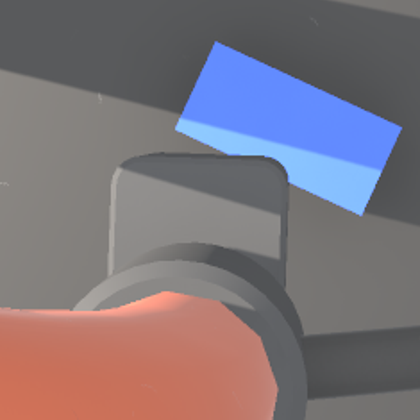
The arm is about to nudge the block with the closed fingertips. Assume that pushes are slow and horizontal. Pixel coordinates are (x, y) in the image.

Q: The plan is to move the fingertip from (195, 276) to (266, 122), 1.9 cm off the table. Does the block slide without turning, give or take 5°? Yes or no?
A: No
